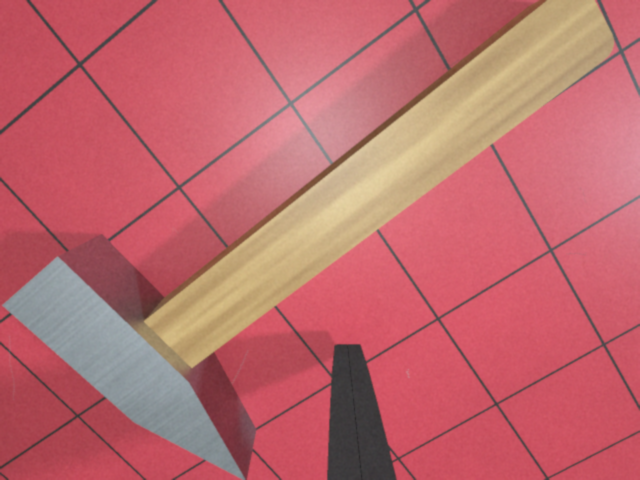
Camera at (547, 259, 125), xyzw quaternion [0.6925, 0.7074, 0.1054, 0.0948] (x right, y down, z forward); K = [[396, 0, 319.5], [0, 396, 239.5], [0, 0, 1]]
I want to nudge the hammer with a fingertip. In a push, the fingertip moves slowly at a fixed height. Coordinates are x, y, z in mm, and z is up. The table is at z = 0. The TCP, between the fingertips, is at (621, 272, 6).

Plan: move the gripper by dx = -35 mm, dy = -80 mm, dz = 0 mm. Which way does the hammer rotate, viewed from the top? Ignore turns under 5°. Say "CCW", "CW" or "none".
CCW
